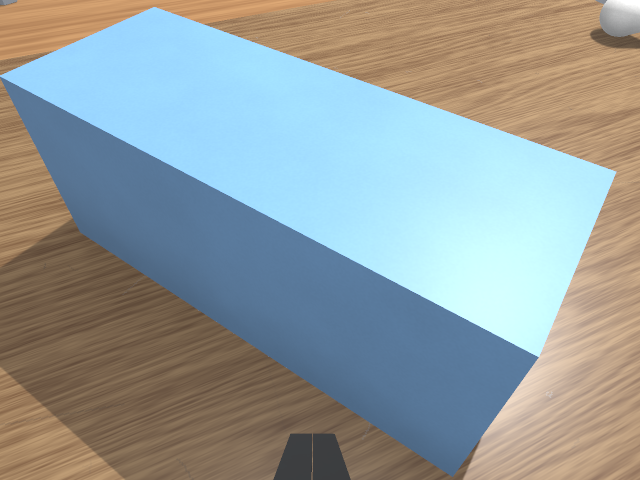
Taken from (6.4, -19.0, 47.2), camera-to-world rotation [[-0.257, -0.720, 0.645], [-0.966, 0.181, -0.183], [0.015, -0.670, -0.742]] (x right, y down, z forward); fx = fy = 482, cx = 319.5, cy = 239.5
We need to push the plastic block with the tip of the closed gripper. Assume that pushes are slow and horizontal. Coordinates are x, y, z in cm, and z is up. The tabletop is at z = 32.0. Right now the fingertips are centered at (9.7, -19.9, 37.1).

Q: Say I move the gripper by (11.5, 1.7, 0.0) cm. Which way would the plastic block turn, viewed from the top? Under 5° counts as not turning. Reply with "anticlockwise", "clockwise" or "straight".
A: clockwise
